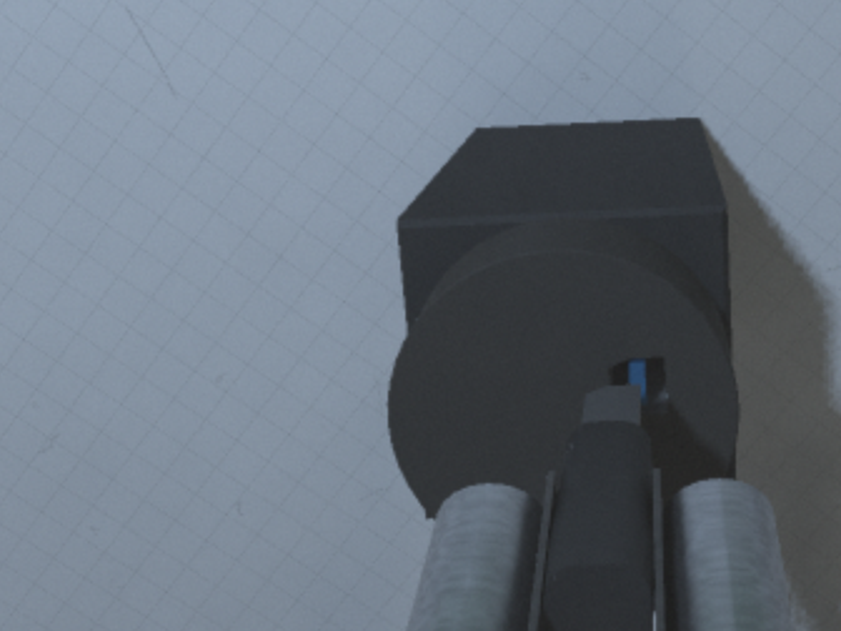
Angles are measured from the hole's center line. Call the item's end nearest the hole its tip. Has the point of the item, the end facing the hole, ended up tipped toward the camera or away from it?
Away from it

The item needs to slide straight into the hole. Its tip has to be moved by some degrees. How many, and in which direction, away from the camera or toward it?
4 degrees, toward the camera.

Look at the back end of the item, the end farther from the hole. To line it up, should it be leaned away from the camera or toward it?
Away

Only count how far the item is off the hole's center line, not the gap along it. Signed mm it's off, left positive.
3.2 mm

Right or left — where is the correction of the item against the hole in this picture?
Right
